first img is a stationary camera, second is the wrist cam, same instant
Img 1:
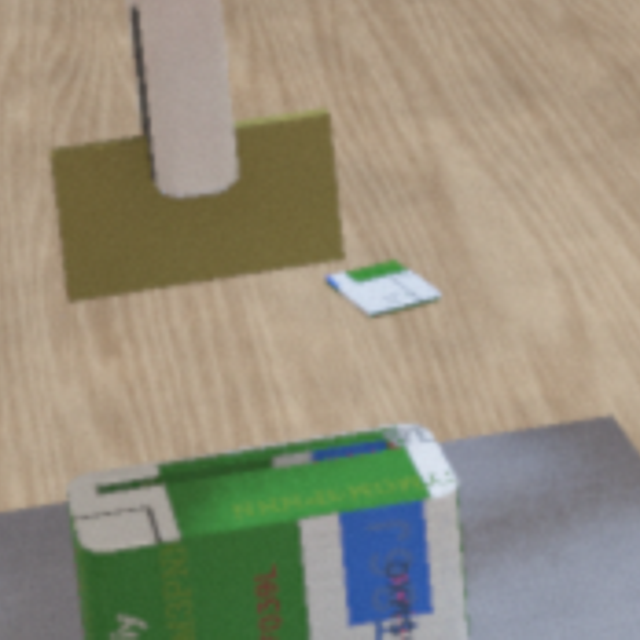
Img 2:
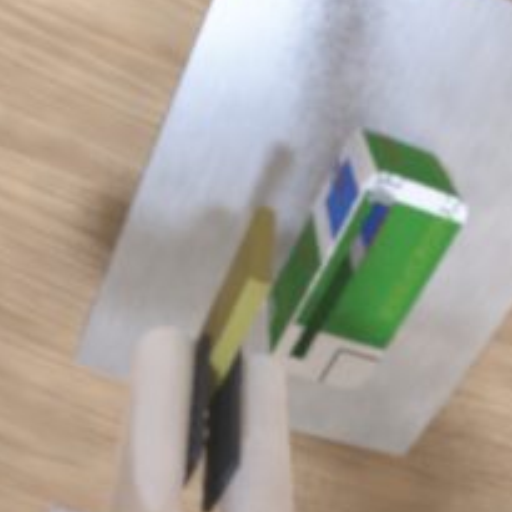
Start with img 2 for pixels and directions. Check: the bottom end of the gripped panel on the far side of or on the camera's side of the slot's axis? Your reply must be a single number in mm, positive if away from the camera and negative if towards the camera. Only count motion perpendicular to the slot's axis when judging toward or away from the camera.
-18
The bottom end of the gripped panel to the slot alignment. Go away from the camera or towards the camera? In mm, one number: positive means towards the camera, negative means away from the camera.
-18
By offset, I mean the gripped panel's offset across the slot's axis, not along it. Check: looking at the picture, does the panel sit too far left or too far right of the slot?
Too far left
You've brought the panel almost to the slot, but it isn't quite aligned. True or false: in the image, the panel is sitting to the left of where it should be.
True
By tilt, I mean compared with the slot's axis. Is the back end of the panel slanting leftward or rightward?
It slants leftward.
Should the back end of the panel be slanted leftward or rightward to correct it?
It should be slanted rightward.
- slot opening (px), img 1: [244, 465]
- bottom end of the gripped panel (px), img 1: [206, 278]
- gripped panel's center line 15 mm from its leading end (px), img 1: [199, 216]
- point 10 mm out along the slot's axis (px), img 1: [239, 423]
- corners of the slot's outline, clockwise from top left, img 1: [95, 482], [386, 437], [391, 447], [99, 494]
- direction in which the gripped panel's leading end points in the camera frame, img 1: [0.11, 0.98, 0.15]
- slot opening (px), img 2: [336, 287]
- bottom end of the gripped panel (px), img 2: [222, 302]
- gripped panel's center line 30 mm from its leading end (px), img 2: [210, 371]
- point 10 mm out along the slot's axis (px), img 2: [340, 306]
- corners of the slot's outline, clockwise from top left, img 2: [374, 202], [390, 207], [302, 361], [287, 357]
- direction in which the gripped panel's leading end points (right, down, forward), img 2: [0.06, -0.29, 0.95]
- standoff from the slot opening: 28 mm
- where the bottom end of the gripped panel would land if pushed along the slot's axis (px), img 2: [225, 249]
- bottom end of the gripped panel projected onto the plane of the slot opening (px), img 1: [217, 392]
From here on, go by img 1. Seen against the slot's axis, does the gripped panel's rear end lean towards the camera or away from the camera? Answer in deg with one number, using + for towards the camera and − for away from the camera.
-4
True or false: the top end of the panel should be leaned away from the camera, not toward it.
False
